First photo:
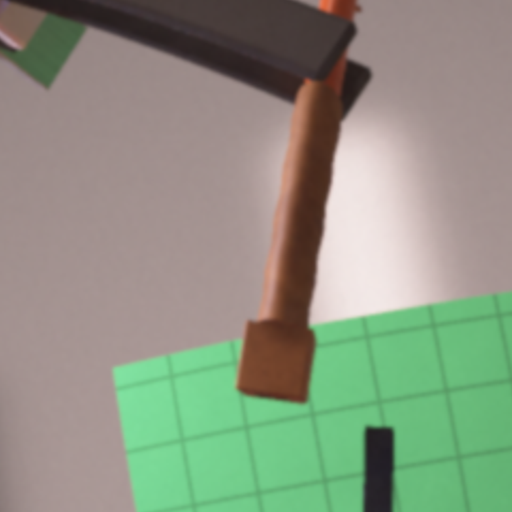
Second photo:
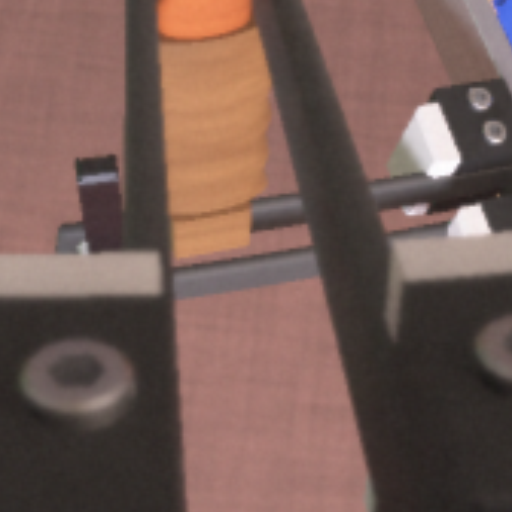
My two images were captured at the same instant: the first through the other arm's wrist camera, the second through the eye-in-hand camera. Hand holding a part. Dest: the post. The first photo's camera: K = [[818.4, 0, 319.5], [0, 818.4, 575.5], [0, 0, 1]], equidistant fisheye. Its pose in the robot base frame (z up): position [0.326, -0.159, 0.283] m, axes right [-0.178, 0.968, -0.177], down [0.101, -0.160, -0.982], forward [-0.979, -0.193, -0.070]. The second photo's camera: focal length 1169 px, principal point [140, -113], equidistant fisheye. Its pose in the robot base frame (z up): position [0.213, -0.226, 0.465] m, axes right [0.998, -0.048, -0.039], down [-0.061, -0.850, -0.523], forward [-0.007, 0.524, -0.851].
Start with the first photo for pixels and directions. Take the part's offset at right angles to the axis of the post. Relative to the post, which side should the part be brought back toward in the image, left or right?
Right

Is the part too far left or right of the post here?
left

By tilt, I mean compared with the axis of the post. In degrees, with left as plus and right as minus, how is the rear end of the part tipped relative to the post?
-8°

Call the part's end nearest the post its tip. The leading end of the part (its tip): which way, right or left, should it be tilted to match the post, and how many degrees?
Right, 8°

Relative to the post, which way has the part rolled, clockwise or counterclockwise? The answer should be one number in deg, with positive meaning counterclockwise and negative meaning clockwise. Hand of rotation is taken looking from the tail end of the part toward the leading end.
3

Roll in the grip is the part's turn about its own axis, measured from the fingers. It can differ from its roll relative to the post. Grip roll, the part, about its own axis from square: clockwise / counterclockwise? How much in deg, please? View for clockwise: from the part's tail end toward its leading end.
Counterclockwise, 9°

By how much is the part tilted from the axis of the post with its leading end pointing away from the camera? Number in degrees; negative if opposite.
1

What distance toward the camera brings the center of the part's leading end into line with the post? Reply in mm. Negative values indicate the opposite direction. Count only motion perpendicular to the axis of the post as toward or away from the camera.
-13.3

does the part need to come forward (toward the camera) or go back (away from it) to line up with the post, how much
back, 13.3 mm

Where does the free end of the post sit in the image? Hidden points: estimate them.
[379, 427]

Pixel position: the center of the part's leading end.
[272, 397]

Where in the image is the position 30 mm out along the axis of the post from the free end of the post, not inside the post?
[380, 236]

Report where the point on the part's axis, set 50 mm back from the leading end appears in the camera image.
[326, 67]

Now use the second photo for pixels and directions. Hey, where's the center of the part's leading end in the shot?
[206, 228]

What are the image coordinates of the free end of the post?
[96, 166]

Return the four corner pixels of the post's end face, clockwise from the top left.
[74, 157], [115, 152], [118, 176], [77, 181]

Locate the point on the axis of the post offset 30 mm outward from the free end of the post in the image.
[83, 56]

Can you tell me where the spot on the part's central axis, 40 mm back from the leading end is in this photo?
[205, 41]

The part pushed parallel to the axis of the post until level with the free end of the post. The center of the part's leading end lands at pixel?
[205, 237]

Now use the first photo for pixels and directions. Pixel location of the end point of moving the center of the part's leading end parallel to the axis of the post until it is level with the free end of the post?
[272, 420]
